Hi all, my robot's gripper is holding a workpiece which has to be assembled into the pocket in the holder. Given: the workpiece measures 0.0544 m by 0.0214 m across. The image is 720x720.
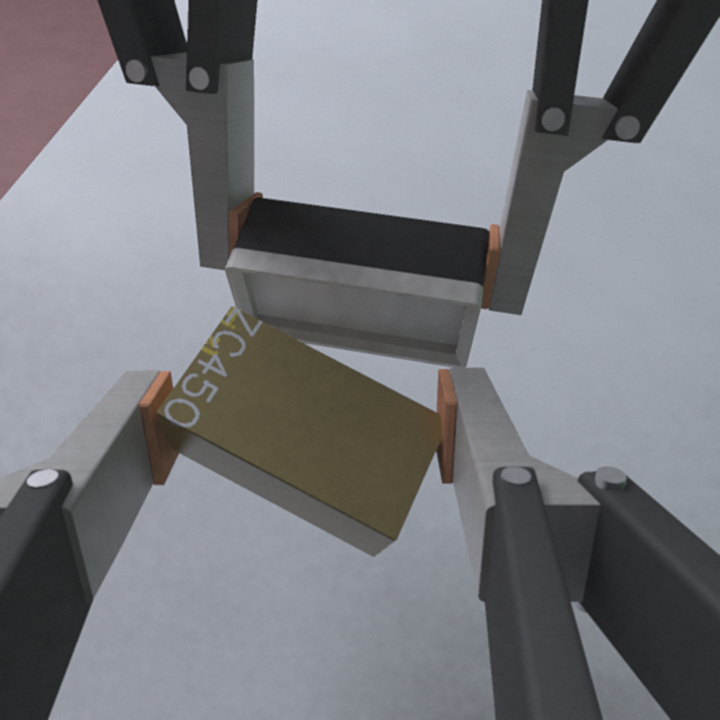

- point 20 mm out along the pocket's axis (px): (333, 387)
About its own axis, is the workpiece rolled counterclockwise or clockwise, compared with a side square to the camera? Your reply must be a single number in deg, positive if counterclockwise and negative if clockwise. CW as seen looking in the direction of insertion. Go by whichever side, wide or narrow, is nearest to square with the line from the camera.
4
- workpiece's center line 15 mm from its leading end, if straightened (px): (318, 437)
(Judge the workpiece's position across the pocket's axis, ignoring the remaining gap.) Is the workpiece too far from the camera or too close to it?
Too close to the camera, by 3 mm.
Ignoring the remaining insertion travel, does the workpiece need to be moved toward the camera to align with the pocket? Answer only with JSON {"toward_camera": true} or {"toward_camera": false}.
{"toward_camera": false}
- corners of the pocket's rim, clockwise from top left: (239, 276), (465, 311), (454, 361), (253, 328)
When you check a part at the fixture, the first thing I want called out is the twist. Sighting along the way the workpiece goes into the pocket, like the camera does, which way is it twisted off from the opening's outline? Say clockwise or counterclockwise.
clockwise
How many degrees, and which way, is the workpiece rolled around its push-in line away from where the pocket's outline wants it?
12° clockwise.
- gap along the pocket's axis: 20 mm
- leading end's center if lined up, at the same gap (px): (334, 386)
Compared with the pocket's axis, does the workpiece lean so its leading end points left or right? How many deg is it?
14 degrees right
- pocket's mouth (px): (351, 320)
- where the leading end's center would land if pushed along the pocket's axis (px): (350, 314)
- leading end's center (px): (333, 380)
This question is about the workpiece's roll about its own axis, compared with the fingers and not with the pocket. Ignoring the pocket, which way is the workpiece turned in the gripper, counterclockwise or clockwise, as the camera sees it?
It's turned clockwise in the gripper.
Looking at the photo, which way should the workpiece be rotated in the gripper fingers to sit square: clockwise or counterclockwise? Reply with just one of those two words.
counterclockwise
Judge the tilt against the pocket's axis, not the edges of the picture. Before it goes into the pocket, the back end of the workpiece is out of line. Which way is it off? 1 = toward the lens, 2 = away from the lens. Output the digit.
2
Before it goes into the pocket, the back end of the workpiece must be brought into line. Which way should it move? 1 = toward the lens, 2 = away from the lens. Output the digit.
1
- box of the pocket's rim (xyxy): [239, 276, 465, 361]
